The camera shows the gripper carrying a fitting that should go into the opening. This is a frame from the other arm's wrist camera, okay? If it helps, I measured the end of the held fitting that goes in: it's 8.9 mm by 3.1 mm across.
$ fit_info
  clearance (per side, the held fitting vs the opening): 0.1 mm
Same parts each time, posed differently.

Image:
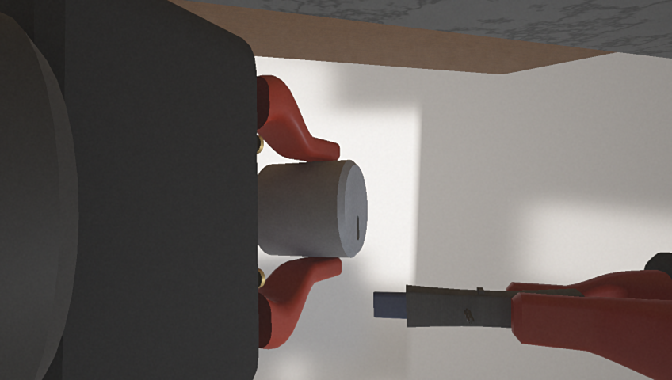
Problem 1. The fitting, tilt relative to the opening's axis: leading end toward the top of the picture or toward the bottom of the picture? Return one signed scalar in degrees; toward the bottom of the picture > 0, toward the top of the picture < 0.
1
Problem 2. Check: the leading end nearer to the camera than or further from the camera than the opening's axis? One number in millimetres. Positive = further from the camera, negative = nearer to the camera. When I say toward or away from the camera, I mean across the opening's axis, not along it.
-5.6
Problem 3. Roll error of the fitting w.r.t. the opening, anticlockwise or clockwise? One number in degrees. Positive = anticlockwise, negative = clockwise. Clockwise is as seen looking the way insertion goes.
7
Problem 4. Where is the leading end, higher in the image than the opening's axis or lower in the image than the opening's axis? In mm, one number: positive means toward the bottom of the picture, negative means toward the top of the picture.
26.3
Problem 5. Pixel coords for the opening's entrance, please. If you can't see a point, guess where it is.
[357, 227]
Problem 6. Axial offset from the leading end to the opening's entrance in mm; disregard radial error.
7.8 mm

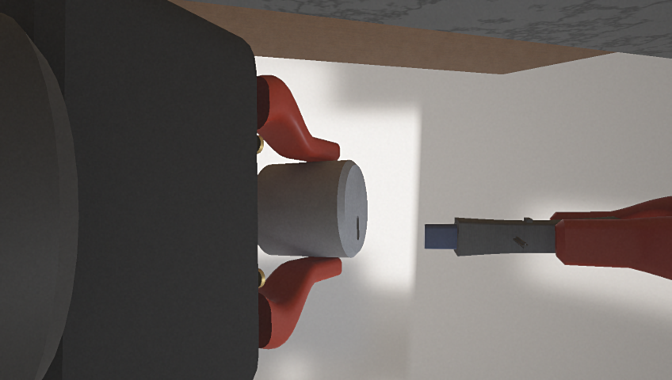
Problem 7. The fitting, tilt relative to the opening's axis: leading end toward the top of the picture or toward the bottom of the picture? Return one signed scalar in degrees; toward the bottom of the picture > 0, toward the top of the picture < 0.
1
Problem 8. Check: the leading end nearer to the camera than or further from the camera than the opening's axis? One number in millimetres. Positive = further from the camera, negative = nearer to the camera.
-0.7
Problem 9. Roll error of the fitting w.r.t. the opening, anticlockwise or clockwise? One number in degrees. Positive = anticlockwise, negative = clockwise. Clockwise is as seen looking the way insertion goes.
12
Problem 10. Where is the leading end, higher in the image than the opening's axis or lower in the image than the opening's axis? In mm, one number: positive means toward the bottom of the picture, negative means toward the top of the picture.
2.9
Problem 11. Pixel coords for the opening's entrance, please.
[357, 227]
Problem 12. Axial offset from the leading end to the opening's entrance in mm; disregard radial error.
24.0 mm

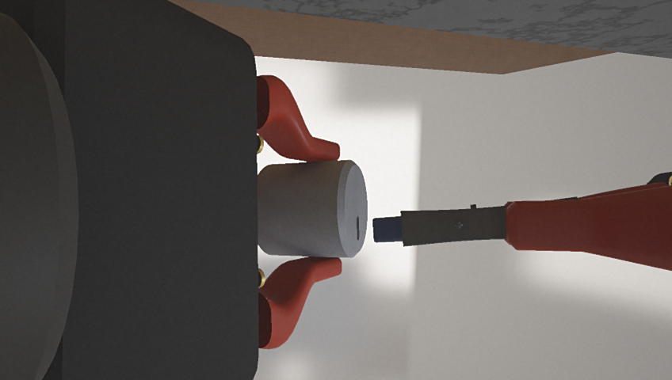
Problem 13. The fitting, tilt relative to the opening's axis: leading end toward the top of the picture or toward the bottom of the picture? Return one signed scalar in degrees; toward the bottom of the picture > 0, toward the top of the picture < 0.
4
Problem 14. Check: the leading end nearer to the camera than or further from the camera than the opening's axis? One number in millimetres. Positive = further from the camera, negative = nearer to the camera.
-2.7
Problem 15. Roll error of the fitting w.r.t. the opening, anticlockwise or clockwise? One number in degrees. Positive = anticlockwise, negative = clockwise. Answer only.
-3
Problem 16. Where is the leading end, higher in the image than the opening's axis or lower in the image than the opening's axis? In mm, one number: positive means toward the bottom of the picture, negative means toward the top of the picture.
0.8
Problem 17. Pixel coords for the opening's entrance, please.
[357, 227]
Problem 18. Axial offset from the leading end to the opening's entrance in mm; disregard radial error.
6.7 mm

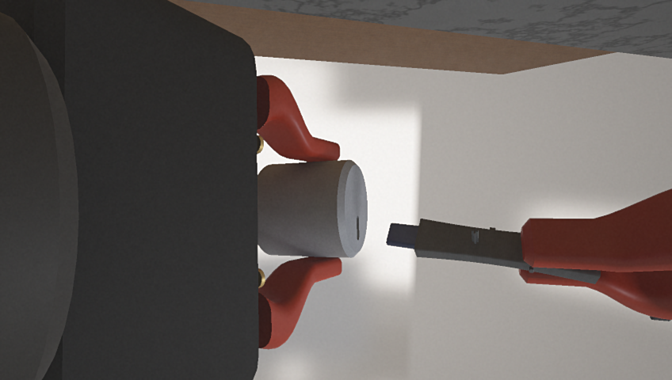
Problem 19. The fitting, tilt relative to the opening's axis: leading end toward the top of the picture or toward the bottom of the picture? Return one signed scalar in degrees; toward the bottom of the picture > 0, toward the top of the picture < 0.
-6
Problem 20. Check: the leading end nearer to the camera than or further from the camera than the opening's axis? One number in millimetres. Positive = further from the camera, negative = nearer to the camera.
0.4
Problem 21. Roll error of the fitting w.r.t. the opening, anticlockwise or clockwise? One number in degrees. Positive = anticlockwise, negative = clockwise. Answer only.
-31
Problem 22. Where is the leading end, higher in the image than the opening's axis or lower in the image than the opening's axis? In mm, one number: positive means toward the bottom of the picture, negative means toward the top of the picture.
2.0
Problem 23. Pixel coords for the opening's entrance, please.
[357, 227]
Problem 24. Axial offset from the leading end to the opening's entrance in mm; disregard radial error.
11.5 mm

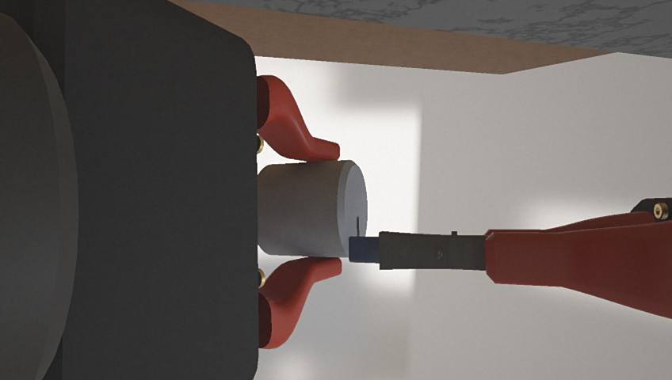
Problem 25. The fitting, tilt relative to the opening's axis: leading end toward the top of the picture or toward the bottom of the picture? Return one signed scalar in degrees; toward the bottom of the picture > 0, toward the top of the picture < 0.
0
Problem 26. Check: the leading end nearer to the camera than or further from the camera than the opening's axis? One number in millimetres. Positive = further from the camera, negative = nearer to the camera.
-10.9
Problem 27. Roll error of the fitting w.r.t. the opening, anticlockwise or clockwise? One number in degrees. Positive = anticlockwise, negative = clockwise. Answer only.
0
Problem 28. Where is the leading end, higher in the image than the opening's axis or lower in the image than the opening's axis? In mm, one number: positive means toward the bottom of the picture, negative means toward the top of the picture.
7.5
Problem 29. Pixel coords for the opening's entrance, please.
[357, 227]
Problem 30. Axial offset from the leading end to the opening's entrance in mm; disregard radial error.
0.2 mm

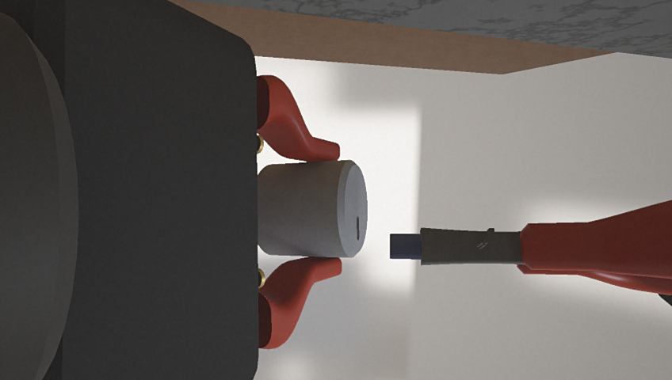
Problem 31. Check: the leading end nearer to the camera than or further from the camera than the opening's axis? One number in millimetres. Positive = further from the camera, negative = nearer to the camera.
-3.2
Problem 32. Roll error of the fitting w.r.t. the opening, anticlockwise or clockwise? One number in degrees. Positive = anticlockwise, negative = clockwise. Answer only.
-15
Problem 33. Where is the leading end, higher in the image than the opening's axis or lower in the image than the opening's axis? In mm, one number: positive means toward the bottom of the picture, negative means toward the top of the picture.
6.4
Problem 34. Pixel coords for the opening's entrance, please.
[357, 227]
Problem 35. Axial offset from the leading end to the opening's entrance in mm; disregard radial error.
12.3 mm

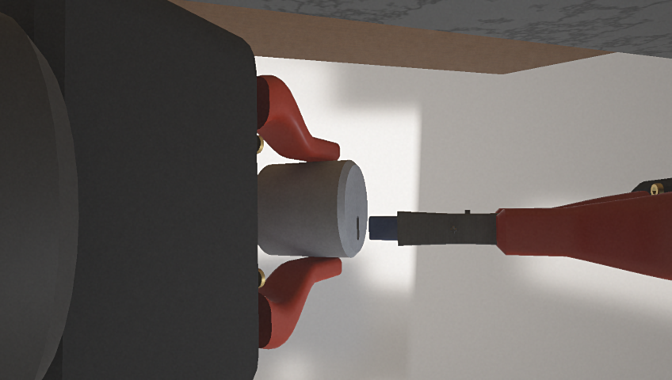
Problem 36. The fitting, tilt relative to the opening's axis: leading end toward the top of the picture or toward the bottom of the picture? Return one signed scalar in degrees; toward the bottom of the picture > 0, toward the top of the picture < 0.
0
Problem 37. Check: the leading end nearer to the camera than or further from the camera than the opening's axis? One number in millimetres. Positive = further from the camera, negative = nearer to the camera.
0.0
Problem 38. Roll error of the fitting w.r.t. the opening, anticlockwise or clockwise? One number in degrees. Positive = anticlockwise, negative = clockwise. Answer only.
0
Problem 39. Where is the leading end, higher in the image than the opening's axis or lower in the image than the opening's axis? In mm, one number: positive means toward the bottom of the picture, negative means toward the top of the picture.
0.0
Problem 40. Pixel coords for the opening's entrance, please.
[357, 227]
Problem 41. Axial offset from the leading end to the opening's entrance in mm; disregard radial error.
4.4 mm

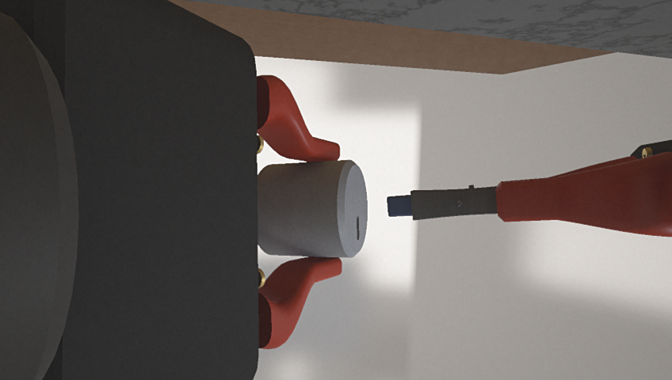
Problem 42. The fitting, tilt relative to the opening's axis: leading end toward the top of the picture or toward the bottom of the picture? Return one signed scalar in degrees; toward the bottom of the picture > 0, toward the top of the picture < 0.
3
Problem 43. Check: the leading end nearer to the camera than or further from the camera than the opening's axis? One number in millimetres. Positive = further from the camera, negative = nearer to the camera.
23.3
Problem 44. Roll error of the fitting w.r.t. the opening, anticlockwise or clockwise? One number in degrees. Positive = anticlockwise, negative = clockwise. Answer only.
5
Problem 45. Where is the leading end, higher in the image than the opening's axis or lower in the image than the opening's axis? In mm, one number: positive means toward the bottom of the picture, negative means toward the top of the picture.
-8.4
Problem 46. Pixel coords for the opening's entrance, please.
[357, 227]
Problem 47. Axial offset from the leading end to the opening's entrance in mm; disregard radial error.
7.1 mm
